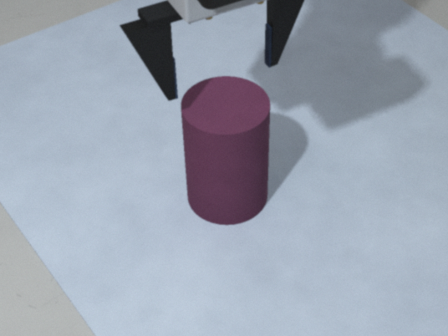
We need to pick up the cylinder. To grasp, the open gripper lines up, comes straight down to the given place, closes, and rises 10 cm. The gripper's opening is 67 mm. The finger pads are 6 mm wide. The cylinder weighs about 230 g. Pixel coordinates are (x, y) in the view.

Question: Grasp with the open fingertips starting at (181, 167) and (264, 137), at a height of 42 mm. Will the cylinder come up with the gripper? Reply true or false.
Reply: true
